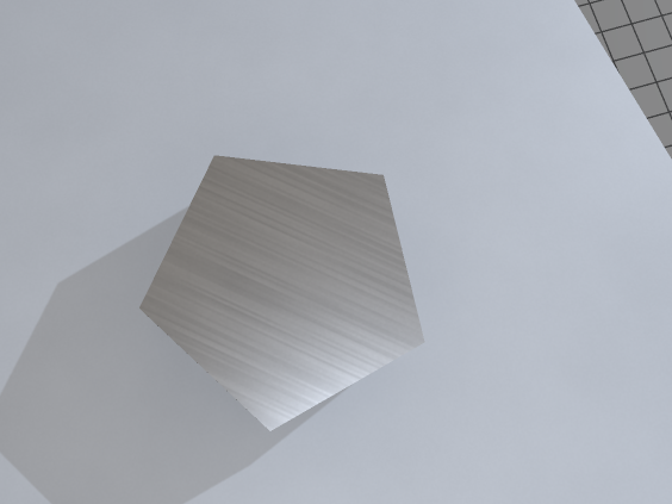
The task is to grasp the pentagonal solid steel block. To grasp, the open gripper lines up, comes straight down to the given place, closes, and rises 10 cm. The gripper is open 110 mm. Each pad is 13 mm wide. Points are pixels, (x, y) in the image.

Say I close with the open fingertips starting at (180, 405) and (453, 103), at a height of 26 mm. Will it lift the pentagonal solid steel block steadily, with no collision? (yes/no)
yes
